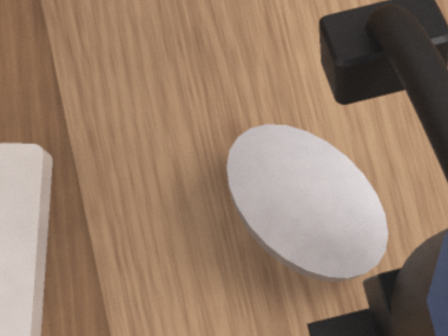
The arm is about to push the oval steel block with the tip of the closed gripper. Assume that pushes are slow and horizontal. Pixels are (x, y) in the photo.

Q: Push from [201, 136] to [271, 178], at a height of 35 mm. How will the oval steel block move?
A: It slides along with almost no turn.
